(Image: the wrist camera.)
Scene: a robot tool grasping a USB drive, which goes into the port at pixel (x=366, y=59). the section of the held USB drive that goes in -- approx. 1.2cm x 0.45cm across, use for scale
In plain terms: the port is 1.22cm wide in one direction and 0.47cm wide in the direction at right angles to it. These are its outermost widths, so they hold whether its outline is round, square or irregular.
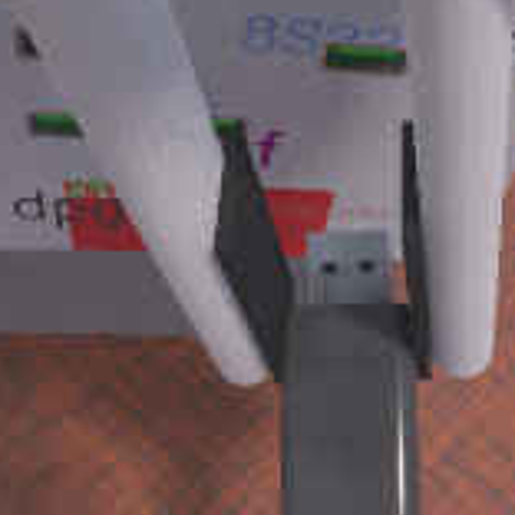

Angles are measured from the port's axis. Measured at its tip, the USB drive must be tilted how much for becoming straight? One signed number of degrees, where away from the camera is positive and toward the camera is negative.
+13°
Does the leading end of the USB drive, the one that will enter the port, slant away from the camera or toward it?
toward
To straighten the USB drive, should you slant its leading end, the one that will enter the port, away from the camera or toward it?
away
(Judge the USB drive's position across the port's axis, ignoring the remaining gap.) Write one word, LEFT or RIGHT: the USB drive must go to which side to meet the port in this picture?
RIGHT
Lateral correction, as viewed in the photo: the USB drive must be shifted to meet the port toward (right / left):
Right
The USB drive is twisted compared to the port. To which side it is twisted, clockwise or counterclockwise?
Counterclockwise
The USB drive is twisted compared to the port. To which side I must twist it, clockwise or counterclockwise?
Clockwise
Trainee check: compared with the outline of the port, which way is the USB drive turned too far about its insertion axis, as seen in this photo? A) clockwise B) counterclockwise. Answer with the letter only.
B
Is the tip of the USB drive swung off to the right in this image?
Yes.
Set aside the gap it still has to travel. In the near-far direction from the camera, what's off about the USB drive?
It's too far from the camera.
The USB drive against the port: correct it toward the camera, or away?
toward the camera
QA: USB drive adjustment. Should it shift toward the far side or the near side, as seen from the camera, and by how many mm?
Near side, 10.7 mm
